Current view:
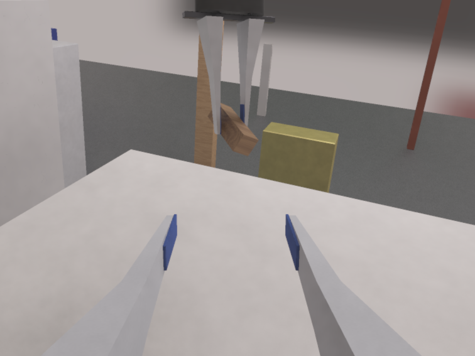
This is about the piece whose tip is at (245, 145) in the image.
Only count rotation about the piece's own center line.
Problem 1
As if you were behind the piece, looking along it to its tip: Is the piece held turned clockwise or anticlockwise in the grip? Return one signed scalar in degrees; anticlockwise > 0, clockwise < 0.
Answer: 25
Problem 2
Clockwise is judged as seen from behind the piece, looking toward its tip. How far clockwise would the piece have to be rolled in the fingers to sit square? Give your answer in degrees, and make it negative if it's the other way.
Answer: 25
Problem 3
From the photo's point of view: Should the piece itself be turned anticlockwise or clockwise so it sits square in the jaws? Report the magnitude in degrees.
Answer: 25° anticlockwise
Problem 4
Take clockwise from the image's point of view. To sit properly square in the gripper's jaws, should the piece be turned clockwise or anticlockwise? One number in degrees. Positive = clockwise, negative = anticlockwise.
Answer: -25
